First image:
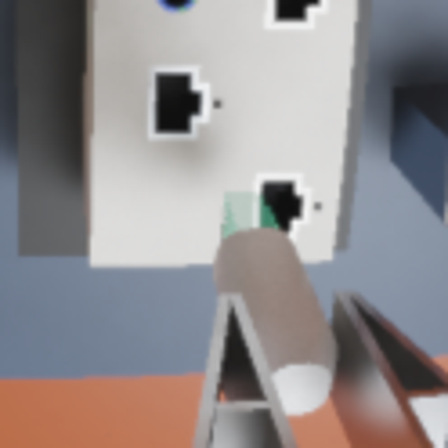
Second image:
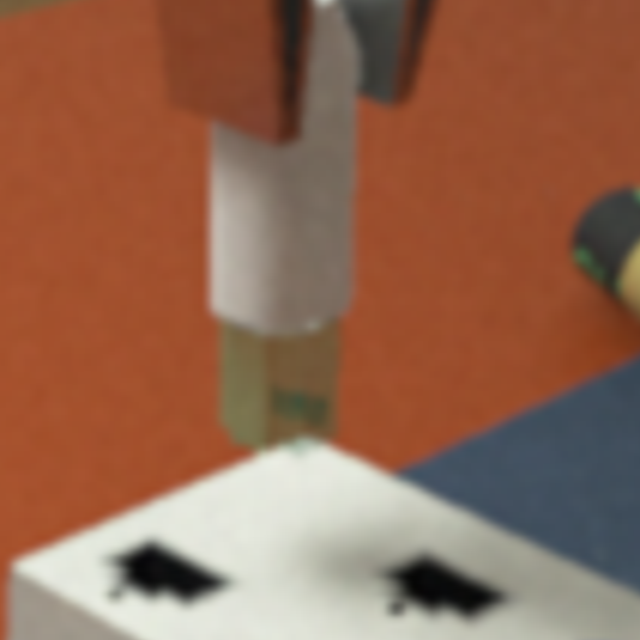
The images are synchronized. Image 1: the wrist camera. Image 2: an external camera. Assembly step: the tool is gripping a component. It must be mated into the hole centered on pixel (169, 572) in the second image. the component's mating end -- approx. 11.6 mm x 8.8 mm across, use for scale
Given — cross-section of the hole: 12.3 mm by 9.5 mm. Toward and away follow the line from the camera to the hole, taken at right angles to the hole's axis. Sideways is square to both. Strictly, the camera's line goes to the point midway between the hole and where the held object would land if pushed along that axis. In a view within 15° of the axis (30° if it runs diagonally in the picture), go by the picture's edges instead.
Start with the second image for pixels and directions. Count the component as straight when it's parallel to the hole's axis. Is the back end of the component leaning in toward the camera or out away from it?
away
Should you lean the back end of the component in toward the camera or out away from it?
toward
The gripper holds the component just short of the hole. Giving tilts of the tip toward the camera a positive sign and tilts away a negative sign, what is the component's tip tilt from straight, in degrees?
+3°
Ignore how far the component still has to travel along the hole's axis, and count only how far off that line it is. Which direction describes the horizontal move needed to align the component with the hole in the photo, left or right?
Left
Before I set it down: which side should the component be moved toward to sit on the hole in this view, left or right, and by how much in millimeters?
Left, 11 millimeters
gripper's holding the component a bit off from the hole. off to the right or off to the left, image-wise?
to the right
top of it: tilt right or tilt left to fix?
right
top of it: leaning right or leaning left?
left
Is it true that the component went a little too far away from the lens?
Yes
